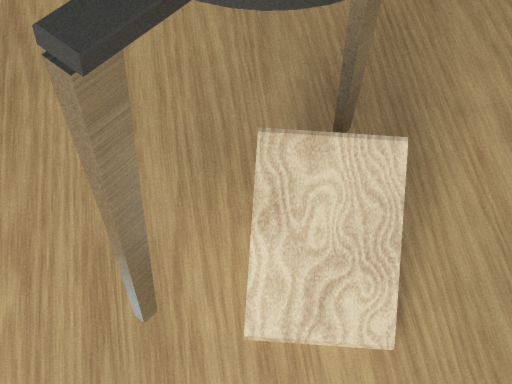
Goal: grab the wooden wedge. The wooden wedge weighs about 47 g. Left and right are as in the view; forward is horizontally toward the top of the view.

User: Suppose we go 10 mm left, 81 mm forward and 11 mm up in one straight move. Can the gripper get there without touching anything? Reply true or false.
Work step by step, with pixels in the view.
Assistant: Path of the gripper's tip: (252, 215) to (229, 36)
Height above the table: 23 mm to 34 mm
Nothing is in the way.
Answer: true
